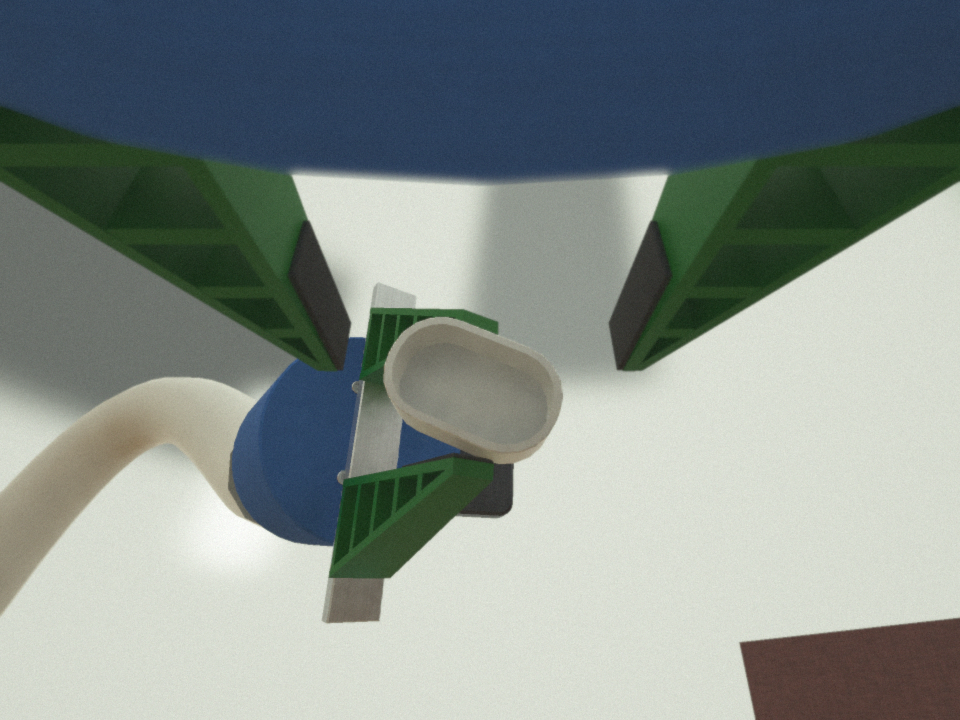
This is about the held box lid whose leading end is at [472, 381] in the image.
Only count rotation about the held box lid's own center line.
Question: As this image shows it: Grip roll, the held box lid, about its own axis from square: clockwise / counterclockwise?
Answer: Clockwise

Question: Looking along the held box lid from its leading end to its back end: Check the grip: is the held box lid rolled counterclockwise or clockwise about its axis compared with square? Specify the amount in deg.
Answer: 21° clockwise

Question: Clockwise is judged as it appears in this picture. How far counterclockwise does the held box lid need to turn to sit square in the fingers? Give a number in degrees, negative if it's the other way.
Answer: 21

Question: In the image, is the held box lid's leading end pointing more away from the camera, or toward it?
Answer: Toward
